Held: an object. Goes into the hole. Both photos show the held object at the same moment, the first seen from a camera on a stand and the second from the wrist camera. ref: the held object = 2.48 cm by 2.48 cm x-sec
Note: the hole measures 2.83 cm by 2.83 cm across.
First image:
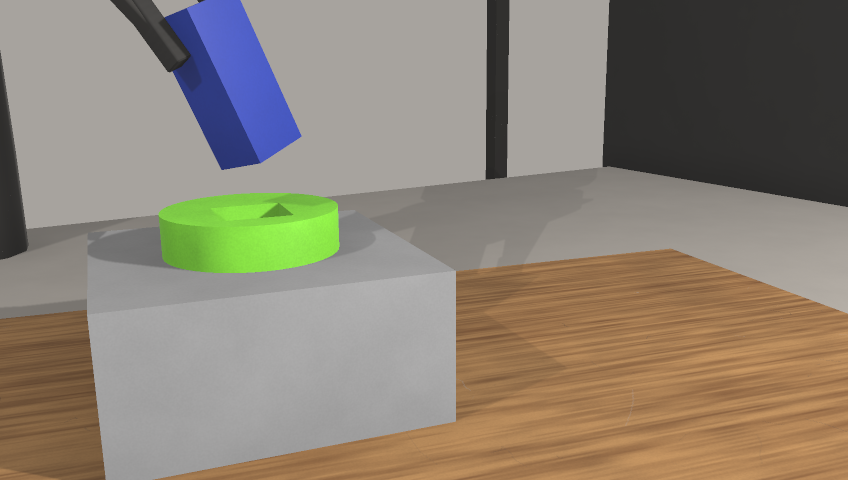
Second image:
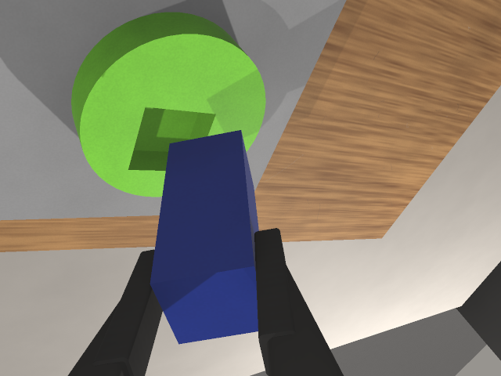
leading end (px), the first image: (261,153)
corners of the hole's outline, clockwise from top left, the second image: (145,106), (215,114), (194,171), (128,169)
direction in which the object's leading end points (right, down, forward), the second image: [-0.06, -0.61, 0.79]
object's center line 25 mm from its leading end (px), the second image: (213,212)
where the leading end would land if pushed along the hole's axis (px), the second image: (192,130)
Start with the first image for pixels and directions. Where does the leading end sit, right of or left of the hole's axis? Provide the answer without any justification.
right
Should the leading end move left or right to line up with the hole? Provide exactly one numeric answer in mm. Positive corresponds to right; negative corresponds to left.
-6
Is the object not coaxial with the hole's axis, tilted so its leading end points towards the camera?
no
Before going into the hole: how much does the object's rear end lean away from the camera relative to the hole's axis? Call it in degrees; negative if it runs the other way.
-4.5
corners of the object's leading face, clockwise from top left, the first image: (221,170), (262,144), (301,136), (260,163)
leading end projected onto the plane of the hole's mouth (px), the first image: (264,207)
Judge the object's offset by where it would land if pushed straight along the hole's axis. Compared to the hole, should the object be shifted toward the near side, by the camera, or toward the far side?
Toward the near side, 7 mm.
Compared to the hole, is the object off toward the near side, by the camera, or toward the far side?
Toward the far side, 7 mm.
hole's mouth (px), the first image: (251,211)
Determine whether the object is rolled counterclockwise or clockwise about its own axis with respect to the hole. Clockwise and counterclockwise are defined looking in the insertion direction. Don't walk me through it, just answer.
counterclockwise
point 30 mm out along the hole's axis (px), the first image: (246,136)
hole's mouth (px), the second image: (172,142)
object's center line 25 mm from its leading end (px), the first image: (234,95)
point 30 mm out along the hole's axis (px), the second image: (198,193)
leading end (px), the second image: (213,166)
